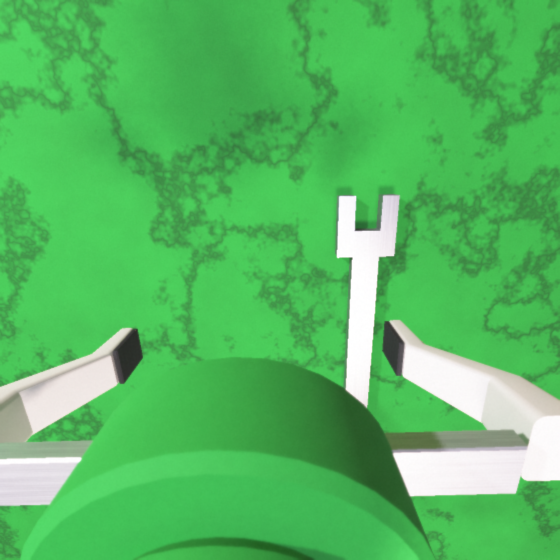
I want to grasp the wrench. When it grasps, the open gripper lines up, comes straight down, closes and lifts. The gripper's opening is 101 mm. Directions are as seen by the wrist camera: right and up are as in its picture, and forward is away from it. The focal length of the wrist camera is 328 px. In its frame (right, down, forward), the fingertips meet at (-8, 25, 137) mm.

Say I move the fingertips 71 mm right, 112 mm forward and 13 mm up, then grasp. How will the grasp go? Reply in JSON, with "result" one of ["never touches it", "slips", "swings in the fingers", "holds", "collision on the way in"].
{"result": "holds"}

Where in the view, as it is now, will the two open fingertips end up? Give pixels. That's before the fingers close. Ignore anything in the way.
(296, 297) and (430, 292)

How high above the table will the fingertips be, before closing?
8 mm

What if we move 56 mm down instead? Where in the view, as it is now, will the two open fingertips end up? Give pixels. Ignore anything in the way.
(140, 477) and (382, 471)

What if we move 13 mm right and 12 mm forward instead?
(180, 338) and (403, 331)
